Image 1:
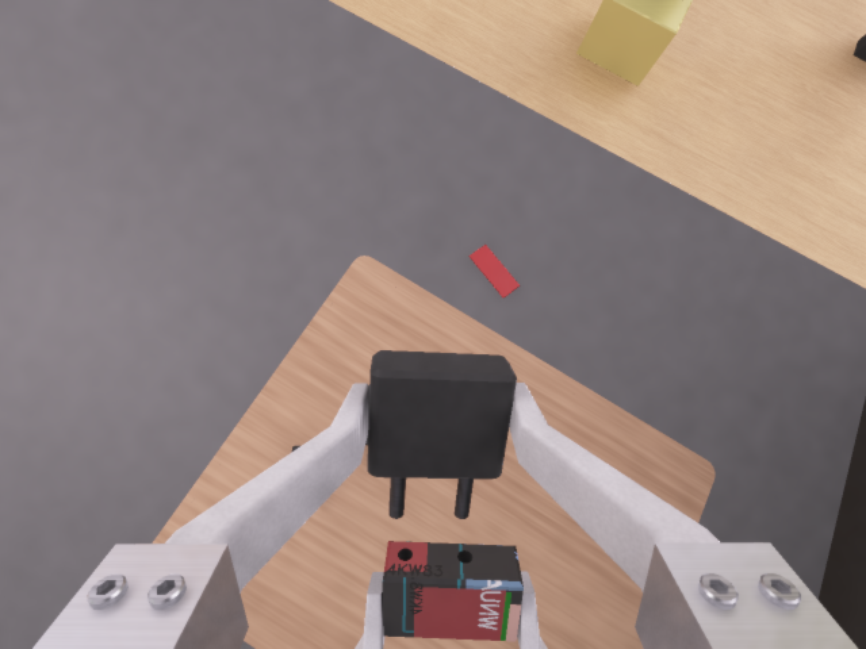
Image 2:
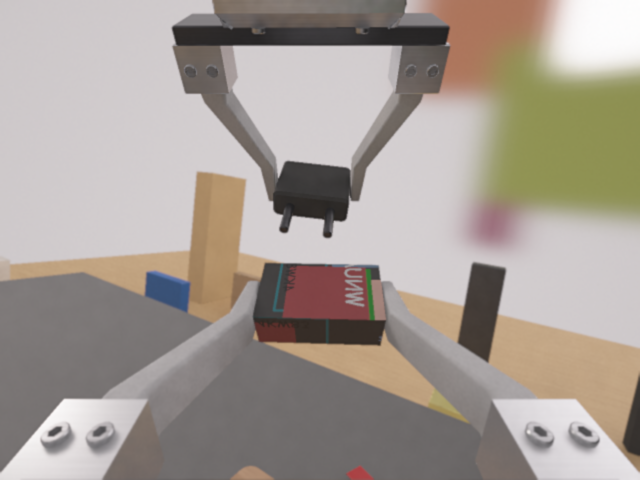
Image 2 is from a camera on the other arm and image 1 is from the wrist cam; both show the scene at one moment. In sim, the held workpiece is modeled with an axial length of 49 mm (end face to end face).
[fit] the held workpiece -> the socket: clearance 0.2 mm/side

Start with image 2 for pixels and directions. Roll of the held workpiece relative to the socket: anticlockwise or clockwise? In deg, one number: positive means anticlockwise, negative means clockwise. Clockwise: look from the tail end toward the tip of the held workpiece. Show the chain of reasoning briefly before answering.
Across its tip, its midline runs from [278, 229] to [332, 236]
Matched to the socket, that would run from [278, 231] to [332, 234]
So it's rolled about 5° anticlockwise
So: +5
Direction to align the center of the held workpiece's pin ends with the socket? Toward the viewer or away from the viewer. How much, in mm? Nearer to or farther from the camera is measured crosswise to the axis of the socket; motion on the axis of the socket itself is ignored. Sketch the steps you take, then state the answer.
Image 2: tip at [305, 233], socket at [307, 277]
Image 1: tip at [429, 514], socket at [435, 555]
Let g be the gap along the axis, d the offset away from image 2's camera, and s the offset to the right in image 2
s ≈ -2.8 mm
In image 2 it looks 18.9 mm out along the axis: 0.75 g - 0.66 d - 0.01 s = 18.9
In image 1 it looks 10.5 mm out along the axis: 0.66 g + 0.75 d + 0.1 s = 10.5
Solving: g = 21.3 mm, d = -4.4 mm
So: 4.4 mm away
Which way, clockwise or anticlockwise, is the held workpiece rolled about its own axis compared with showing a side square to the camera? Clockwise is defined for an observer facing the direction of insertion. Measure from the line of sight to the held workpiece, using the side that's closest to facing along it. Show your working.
Across its tip, its midline runs from [278, 229] to [332, 236]
Square to the camera, that would run from [278, 227] to [331, 238]
So it's rolled about 6° clockwise
So: clockwise
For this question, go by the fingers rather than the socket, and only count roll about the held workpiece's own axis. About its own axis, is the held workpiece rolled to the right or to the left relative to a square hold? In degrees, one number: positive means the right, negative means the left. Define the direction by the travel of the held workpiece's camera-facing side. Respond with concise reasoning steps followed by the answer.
Across its tip, its midline runs from [278, 229] to [332, 236]
Square in the fingers, that would run from [278, 231] to [332, 234]
So it's rolled about 4° to the right
So: +4
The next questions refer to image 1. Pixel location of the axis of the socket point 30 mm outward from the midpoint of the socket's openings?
[438, 479]
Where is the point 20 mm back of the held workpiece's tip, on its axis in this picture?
[434, 458]
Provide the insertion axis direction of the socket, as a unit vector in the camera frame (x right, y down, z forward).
[-0.03, 0.93, 0.36]
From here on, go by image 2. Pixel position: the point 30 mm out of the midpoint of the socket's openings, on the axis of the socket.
[312, 228]
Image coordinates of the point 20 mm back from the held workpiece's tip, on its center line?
[310, 205]
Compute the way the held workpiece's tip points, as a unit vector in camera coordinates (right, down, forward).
[-0.09, 0.66, -0.74]
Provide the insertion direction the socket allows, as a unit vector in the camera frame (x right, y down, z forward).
[-0.04, 0.67, -0.74]
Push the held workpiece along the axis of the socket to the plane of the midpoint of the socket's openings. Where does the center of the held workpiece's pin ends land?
[301, 269]
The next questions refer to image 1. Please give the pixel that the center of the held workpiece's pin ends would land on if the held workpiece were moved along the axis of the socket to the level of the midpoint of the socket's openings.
[427, 568]
